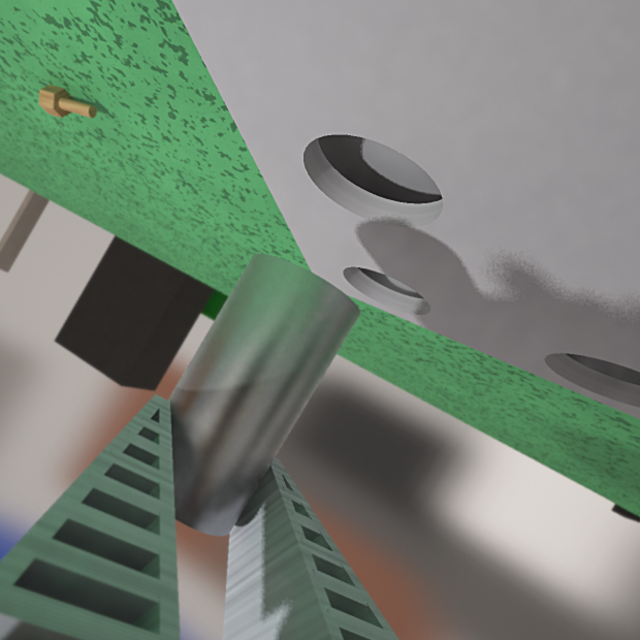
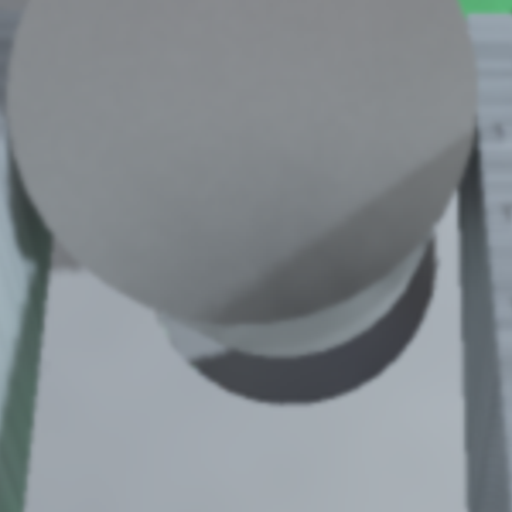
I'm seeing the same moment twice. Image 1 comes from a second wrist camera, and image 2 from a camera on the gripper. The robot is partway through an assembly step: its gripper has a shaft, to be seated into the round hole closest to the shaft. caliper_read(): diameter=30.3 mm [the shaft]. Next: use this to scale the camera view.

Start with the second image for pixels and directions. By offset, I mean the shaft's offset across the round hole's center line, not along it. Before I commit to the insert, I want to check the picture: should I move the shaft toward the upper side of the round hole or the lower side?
Move it toward the lower side in the picture.

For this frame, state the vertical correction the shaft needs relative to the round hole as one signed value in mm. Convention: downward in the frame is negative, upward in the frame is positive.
-1.9 mm

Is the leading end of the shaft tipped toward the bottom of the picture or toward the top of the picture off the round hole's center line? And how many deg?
0.2° up

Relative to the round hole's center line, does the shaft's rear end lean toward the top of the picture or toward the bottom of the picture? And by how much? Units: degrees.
0.2° down

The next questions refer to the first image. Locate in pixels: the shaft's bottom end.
(304, 286)

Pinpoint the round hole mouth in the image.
(368, 185)

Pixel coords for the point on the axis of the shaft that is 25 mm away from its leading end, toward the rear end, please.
(253, 372)

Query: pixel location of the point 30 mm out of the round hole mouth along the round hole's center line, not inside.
(305, 291)

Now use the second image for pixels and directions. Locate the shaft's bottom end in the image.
(282, 209)

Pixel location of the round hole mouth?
(291, 256)

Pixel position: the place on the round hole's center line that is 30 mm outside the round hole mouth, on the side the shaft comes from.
(281, 226)

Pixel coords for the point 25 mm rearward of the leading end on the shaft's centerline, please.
(270, 173)

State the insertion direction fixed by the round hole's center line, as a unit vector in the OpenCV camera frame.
[-0.02, 0.19, 0.98]

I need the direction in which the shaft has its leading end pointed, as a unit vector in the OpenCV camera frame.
[-0.02, 0.19, 0.98]

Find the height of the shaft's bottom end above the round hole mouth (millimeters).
28.7

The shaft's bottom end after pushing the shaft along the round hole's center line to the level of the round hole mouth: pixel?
(291, 240)

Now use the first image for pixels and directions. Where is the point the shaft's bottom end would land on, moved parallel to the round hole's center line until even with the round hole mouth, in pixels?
(363, 187)
